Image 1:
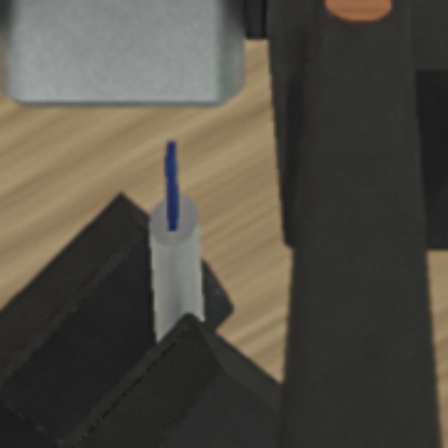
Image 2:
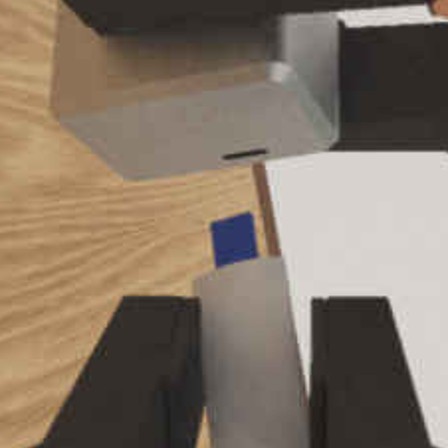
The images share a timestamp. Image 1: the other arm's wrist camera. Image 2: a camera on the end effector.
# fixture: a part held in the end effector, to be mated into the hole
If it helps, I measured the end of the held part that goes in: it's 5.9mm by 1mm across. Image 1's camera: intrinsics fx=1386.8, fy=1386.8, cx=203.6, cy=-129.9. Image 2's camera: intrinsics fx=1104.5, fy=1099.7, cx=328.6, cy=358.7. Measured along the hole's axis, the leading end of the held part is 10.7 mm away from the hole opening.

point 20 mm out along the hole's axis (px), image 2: (242, 289)
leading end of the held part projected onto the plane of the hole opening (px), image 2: (233, 145)

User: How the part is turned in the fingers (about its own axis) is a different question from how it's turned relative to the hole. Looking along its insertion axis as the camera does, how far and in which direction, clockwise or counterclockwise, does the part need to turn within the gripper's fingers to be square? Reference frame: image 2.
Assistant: It needs to turn 21° clockwise in the fingers.

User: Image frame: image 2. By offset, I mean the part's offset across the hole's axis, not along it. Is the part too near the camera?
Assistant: Yes
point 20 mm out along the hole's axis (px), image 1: (197, 232)
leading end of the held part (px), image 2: (231, 218)
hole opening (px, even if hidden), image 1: (197, 56)
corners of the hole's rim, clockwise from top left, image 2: (221, 155), (265, 148), (269, 153), (225, 160)
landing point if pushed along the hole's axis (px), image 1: (169, 54)
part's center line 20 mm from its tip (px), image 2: (249, 360)

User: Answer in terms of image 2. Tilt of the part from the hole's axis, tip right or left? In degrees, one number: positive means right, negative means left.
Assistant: -8
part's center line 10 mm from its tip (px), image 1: (175, 241)
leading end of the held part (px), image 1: (170, 149)
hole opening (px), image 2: (245, 154)
